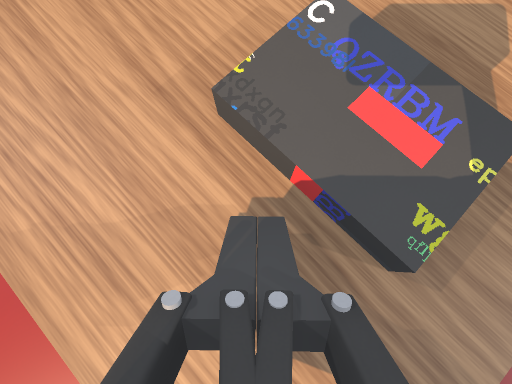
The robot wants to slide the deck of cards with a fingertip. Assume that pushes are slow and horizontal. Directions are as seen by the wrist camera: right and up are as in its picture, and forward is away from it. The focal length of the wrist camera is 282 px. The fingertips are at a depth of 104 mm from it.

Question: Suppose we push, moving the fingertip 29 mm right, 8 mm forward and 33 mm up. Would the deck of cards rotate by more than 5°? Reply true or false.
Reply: false
